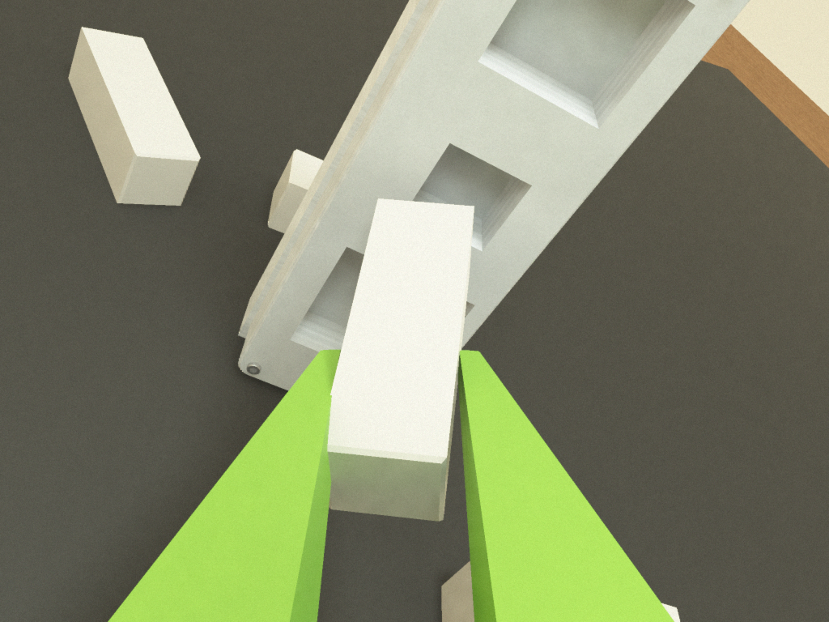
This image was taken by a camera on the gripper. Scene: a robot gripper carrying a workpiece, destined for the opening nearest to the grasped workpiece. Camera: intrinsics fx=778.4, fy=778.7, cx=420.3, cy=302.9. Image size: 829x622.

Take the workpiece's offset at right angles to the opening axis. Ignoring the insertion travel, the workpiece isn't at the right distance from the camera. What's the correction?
Bring it closer to the camera.
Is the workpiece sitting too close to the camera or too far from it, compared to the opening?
Too far
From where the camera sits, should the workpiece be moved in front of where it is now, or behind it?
in front
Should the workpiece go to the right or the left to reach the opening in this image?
The right
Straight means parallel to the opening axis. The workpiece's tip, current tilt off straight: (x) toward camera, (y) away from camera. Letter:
x
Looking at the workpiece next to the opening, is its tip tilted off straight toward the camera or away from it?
Its tip is tilted off toward the camera.
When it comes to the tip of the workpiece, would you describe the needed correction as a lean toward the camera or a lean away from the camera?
Away
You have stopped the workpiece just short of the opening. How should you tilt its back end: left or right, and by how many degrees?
Right, 4°
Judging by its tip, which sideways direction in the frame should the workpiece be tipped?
Left
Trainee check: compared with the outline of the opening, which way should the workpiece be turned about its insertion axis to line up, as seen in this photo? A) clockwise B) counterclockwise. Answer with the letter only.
A
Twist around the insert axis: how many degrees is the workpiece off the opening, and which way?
28°, counterclockwise
